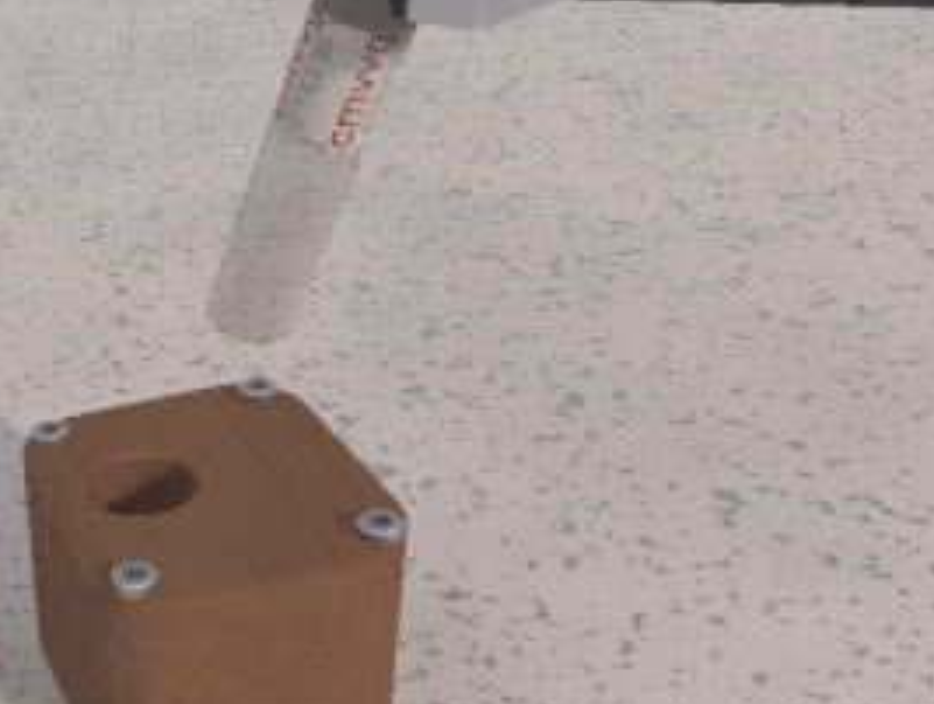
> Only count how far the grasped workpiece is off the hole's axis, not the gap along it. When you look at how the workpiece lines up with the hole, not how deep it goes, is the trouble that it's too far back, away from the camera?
Yes
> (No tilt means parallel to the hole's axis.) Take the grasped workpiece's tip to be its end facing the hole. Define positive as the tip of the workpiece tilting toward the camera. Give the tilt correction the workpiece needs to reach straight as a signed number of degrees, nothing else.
14.1
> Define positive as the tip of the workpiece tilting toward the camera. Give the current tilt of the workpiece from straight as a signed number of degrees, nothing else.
-14.1
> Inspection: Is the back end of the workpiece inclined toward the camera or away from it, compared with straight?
The back end is inclined 14.1° toward the camera.
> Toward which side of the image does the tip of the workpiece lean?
Left
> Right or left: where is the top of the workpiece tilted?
right
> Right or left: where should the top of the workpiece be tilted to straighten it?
left
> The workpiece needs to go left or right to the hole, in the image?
Left
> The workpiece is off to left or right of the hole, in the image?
Right
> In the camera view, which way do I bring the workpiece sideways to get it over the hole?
To the left
